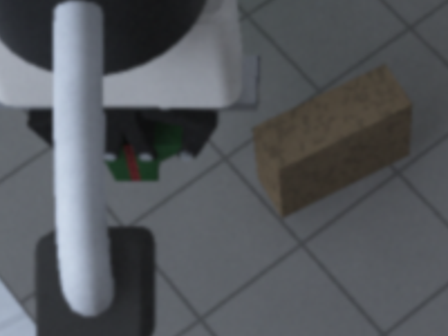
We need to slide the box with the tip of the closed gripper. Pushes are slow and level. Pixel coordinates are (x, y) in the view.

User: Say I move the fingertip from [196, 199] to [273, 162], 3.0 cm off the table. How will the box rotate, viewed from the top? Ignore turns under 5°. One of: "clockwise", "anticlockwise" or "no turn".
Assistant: no turn
